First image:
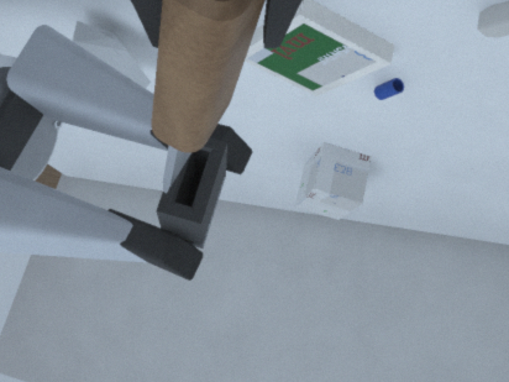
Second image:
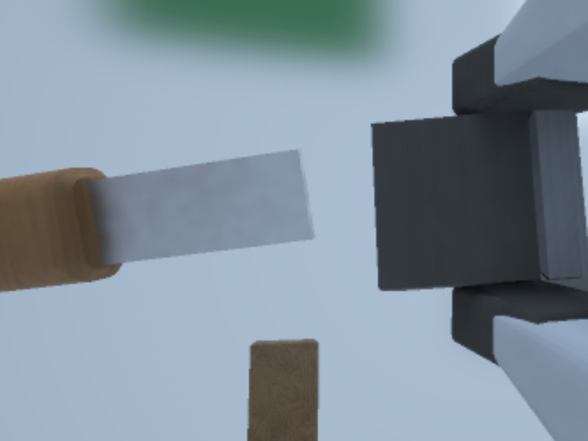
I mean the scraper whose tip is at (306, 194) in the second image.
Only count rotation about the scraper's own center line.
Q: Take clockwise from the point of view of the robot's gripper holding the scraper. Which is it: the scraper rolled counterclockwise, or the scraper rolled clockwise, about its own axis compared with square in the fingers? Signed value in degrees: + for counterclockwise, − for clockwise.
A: -28.8

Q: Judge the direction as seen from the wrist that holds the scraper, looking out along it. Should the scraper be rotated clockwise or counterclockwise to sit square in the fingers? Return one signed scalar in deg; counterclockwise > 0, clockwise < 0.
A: 28.8

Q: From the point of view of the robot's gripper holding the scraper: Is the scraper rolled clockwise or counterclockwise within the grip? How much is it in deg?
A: Clockwise, 28.8°

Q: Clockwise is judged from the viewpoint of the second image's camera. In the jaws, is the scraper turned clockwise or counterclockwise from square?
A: Counterclockwise

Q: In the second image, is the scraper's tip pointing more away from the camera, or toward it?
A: Toward
